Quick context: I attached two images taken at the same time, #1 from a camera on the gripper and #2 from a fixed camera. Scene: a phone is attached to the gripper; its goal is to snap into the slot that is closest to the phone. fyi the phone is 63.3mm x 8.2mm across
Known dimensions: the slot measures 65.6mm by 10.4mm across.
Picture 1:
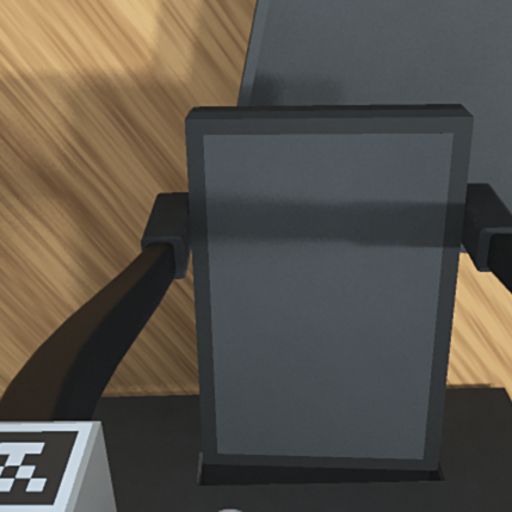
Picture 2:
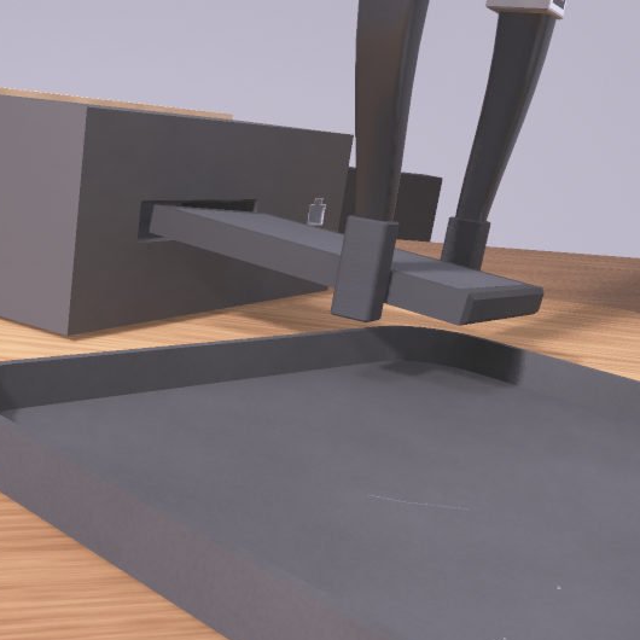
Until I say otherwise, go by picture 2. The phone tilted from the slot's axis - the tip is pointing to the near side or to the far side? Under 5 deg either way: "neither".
neither
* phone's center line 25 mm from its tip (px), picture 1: (319, 385)
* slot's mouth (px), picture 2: (202, 219)
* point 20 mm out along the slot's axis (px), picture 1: (318, 410)

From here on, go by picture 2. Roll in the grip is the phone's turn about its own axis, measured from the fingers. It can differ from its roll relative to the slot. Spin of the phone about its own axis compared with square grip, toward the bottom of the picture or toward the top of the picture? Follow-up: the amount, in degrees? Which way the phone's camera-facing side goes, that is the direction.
2 deg up
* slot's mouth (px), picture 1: (318, 466)

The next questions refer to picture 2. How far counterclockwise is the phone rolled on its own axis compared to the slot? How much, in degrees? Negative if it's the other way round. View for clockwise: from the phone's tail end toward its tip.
-3

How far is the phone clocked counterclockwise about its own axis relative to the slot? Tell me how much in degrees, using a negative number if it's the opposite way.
-3
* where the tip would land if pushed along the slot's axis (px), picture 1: (318, 465)
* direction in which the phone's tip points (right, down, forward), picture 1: [0.03, 0.93, 0.37]
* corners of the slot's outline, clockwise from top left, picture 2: (142, 203), (256, 201), (252, 232), (139, 239)
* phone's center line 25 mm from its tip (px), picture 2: (273, 239)
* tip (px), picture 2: (207, 220)

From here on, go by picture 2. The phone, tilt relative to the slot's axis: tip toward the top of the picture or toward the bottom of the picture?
up
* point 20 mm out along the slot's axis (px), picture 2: (255, 229)
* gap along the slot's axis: 2.0 mm
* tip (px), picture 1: (318, 460)
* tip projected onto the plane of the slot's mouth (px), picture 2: (202, 219)
